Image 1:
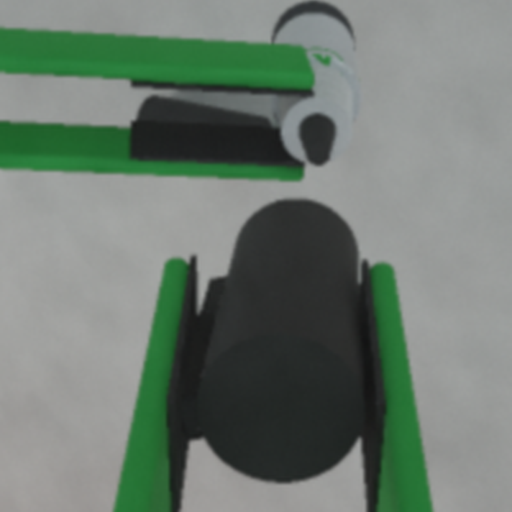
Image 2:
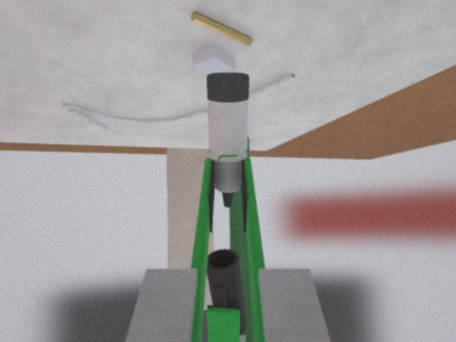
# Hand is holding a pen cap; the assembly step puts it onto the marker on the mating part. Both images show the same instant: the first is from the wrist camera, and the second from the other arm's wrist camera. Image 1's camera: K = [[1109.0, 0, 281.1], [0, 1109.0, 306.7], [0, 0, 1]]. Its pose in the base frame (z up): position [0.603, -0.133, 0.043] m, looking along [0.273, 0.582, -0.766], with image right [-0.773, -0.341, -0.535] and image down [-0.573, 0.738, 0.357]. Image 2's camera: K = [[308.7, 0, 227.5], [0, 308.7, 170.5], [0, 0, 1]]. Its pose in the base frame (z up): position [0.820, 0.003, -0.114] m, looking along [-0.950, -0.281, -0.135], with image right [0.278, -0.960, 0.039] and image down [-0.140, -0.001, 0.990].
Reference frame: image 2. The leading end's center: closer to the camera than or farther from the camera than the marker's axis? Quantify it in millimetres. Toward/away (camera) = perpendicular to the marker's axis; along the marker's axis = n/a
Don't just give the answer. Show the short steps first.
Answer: Image 2: leading end at (221, 259), marker at (228, 205)
Image 1: leading end at (296, 257), marker at (318, 154)
Let g be the gap along the axis, d the offset away from image 2's camera, and s the offset to the right in image 2
s ≈ -3.5 mm
In image 2 it looks 29.3 mm out along the axis: 0.86 g - 0.51 d - 0.01 s = 29.3
In image 1 it looks -4.1 mm across the axis (right is positive): 0.99 d + 0.17 s = -4.1
Solving: g = 31.9 mm, d = -3.5 mm
Answer: 3.5 mm closer
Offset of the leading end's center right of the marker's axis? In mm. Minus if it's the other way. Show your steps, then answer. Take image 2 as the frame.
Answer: Leading end at (221, 259), marker at (228, 205)
Gap along the axis ≈ 32.0 mm
Pushed straight on, it lands at (221, 209)
Its miss has a component of 6.8 px left
Scale that way ≈ 1.95 px/mm
Offset = 6.8 / 1.95 = 3.5 mm
Answer: -3.5
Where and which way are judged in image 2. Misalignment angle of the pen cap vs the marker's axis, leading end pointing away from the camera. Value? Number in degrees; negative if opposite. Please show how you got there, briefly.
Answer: Leading end at (221, 259)
30 mm back along its center line: (228, 301)
If it were straight, that would be at (222, 299)
The difference has a component of 2.2 px closer to the camera
At about 1.35 px/mm, that's 2.2 / 1.35 = 1.6 mm
Its tail end leans asin(1.6 / 30) = 3° that way, so its leading end points farther from the camera
Answer: 3
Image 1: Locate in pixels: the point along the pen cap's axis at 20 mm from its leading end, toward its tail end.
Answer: (290, 310)
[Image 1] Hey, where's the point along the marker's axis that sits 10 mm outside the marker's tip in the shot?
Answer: (319, 178)
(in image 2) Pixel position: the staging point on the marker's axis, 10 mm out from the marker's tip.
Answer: (228, 221)
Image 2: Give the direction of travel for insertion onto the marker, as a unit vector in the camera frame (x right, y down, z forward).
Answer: [0.00, -0.91, -0.41]
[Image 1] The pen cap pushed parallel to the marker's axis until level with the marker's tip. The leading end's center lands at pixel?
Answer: (296, 171)
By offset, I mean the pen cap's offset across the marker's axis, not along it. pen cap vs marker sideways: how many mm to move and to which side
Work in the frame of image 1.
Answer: 4.0 mm, right
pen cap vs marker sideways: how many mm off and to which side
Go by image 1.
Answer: 4.0 mm, left
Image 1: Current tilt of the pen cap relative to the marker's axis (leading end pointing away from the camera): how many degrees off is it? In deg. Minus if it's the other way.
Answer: 7
